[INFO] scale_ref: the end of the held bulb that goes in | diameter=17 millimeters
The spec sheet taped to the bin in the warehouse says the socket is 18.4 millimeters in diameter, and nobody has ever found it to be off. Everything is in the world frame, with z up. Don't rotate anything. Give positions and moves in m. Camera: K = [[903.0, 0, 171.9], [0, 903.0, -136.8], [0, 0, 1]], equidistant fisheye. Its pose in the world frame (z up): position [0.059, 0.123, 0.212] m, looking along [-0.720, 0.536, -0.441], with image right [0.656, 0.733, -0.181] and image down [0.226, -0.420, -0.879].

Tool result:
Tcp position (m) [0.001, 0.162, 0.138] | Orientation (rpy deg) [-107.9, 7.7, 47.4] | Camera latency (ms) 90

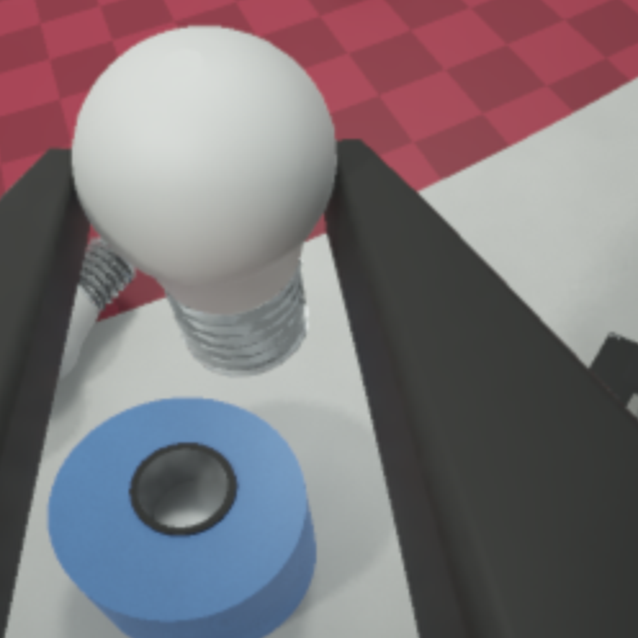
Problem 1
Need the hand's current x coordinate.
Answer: 0.001
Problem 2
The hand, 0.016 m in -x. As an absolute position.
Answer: [-0.015, 0.162, 0.138]
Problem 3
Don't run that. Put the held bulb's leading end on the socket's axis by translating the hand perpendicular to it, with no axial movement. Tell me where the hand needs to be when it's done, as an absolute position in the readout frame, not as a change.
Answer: [-0.021, 0.153, 0.138]
